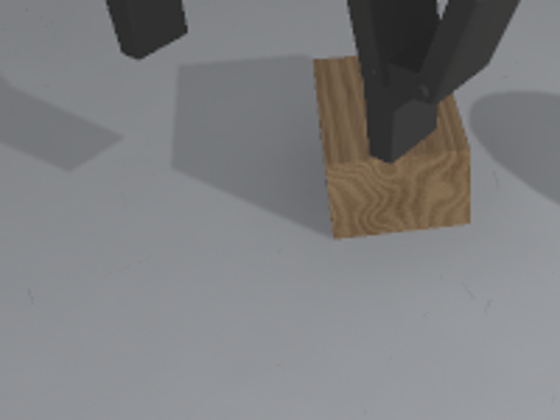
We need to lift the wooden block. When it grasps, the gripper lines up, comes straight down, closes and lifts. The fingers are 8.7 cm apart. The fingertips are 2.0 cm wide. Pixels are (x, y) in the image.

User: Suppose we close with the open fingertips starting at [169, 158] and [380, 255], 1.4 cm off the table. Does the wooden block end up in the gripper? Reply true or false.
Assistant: false
